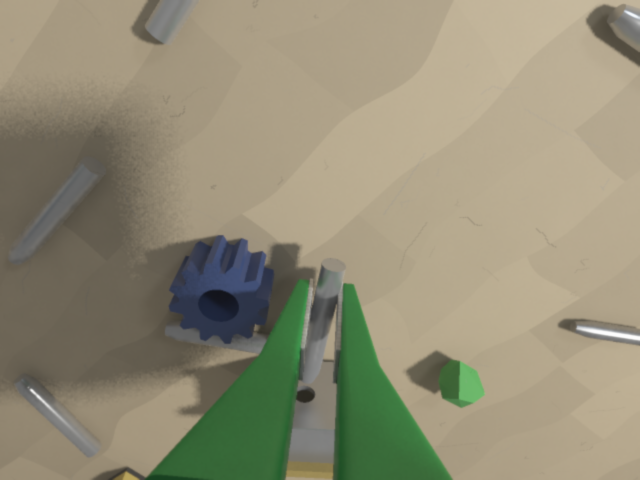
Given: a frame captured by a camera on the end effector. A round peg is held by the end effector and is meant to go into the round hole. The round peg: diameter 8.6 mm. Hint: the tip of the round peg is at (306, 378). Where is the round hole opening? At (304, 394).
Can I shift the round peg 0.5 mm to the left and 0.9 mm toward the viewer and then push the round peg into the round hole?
Not yet. Tilt the round peg's rear end 7° to the left, pivoting on its tip. Then make that move, and push it straight in.
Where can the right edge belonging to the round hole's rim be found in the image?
(315, 394)
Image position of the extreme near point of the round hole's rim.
(303, 402)
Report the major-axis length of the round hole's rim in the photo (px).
22 px
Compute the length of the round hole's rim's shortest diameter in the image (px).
17 px
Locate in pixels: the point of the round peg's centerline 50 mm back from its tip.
(331, 276)
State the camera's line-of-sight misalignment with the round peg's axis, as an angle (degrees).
45°
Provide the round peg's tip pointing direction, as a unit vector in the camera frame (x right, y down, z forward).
[-0.18, 0.86, 0.48]
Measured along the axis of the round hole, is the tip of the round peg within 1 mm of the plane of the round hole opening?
no
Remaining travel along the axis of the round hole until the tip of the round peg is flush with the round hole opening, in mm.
8.2 mm
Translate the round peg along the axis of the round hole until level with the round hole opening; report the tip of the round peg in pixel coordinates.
(305, 392)
